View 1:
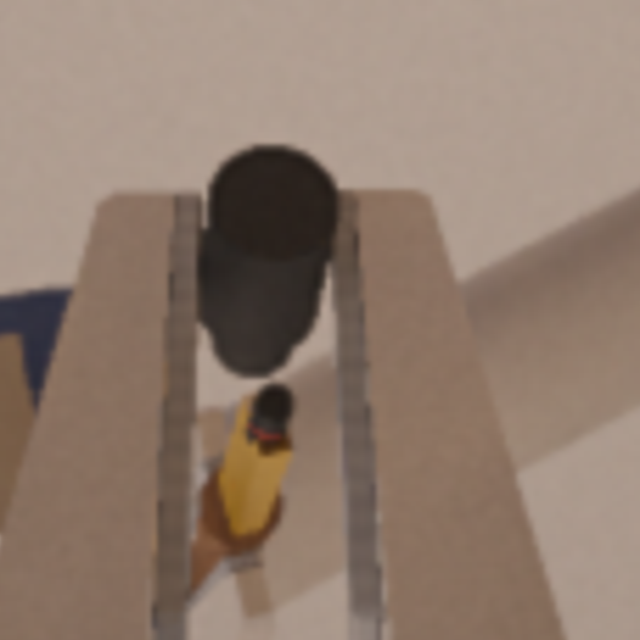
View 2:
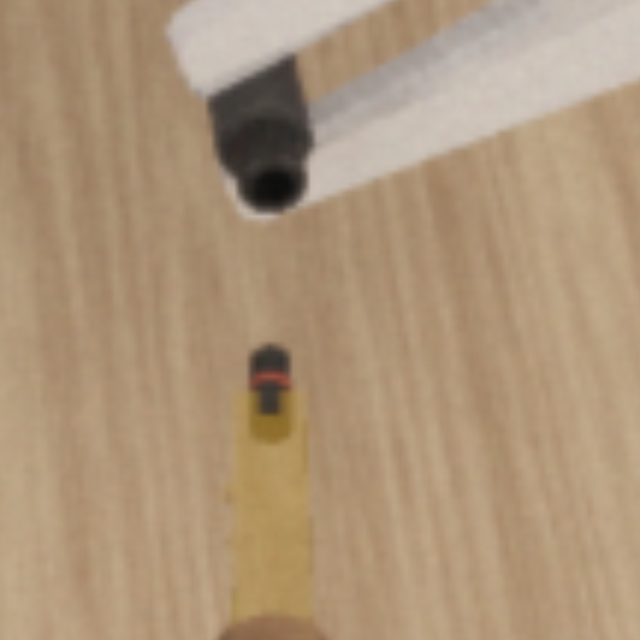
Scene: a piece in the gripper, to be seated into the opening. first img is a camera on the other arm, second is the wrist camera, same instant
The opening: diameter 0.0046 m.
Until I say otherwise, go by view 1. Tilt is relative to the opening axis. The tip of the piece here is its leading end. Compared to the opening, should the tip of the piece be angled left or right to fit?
Left.
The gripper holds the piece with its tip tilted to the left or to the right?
The tip is tilted to the right.
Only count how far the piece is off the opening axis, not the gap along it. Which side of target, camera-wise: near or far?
Far.
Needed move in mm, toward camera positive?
4.5 mm
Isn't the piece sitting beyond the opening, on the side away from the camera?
Yes
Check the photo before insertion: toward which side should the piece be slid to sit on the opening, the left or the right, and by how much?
The left, 3.0 mm
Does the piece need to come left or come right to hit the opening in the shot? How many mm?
Left, 3.0 mm
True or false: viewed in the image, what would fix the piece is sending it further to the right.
False
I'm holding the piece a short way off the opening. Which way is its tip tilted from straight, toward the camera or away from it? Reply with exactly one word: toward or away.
toward
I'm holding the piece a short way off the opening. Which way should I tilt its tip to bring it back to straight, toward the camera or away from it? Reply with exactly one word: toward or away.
away
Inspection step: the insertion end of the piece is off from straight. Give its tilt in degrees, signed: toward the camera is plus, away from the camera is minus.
6°
